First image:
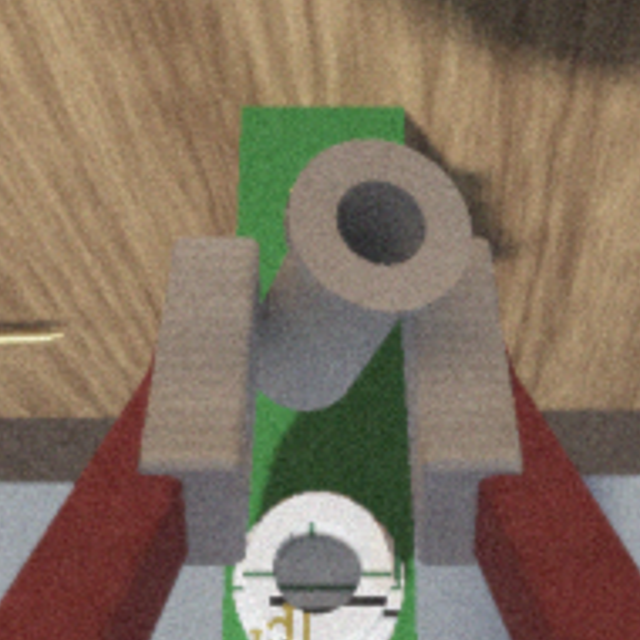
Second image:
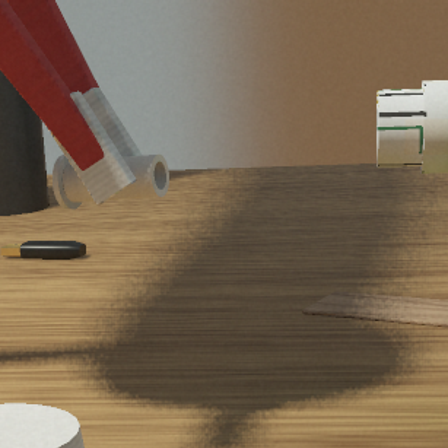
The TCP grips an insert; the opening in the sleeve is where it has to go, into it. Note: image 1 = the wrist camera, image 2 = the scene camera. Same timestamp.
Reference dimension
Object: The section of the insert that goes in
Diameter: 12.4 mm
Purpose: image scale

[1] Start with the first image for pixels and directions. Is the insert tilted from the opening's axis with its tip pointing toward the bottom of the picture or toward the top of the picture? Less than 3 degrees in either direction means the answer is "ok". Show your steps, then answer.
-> Tip at (301, 354)
30 mm back along its center line: (375, 231)
If it were straight, that would be at (293, 249)
The difference has a component of 22.3 px toward the top of the picture
At about 10.59 px/mm, that's 22.3 / 10.59 = 2.1 mm
Its rear end leans asin(2.1 / 30) = 4° that way, so its tip points toward the bottom of the picture
Final answer: down

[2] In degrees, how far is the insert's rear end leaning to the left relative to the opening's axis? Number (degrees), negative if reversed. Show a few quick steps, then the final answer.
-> Tip at (301, 354)
30 mm back along its center line: (375, 231)
If it were straight, that would be at (293, 249)
The difference has a component of 82.3 px to the right
At about 11.33 px/mm, that's 82.3 / 11.33 = 7.3 mm
Its rear end leans asin(7.3 / 30) = 14° that way, so its tip points to the left
Final answer: -14

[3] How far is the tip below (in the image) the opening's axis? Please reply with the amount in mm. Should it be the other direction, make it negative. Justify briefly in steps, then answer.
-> Tip at (301, 354), opening at (317, 567)
Gap along the axis ≈ 62.1 mm
Pushed straight in, it lands at (310, 485)
Its miss has a component of 81.6 px toward the top of the picture
Scale that way ≈ 7.24 px/mm
Offset = 81.6 / 7.24 = 11.3 mm
Final answer: -11.3

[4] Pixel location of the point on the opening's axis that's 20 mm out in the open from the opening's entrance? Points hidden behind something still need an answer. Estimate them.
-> (315, 539)

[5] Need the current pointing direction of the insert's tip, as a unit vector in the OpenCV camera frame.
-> [-0.24, 0.53, 0.81]

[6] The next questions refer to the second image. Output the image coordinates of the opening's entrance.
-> (376, 129)

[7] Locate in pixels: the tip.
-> (160, 175)

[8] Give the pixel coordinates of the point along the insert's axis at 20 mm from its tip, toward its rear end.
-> (100, 179)

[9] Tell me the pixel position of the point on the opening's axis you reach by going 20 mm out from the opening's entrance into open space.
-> (304, 131)

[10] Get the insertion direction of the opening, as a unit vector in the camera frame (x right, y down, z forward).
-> [0.98, 0.01, -0.19]

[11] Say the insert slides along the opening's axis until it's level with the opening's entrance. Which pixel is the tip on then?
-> (376, 170)
